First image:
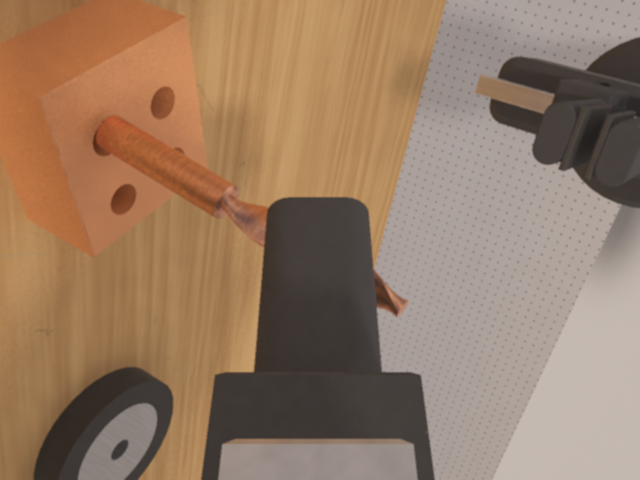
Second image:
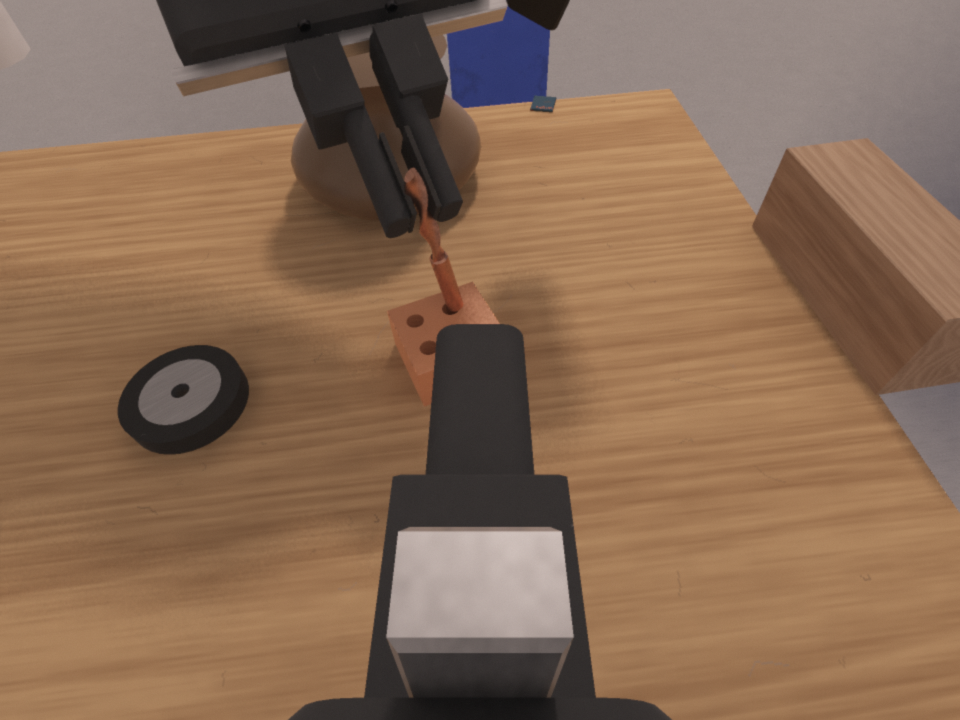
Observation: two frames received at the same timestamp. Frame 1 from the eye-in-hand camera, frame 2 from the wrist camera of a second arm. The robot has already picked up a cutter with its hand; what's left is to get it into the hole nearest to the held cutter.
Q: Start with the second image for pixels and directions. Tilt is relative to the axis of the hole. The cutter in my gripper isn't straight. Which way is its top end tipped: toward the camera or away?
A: Toward the camera.

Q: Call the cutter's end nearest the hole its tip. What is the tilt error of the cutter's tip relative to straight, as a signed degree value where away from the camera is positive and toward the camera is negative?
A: +4°

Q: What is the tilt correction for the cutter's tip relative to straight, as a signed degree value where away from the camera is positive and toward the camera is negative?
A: -4°

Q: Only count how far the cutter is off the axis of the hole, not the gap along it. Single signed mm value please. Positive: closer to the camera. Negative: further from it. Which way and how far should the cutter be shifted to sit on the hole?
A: 0.7

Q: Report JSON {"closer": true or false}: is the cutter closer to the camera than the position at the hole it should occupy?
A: {"closer": false}

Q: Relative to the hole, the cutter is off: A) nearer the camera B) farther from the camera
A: B

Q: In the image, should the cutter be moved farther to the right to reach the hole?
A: No

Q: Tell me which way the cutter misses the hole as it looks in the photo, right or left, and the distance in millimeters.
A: Right, 2.5 millimeters

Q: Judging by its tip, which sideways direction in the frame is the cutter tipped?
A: Right

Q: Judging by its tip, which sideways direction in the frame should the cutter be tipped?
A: Left
